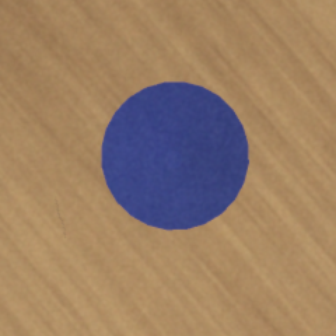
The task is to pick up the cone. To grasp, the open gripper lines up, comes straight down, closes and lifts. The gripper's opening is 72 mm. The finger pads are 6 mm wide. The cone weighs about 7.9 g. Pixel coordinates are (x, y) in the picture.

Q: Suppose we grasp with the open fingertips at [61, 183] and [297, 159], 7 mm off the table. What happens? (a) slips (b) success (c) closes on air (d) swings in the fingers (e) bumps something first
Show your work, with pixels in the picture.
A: Way in: clear.
The fingers overlap it by 6 mm from their tips.
They meet a corner or a slope.
That's too steep for friction to hold.
Answer: a
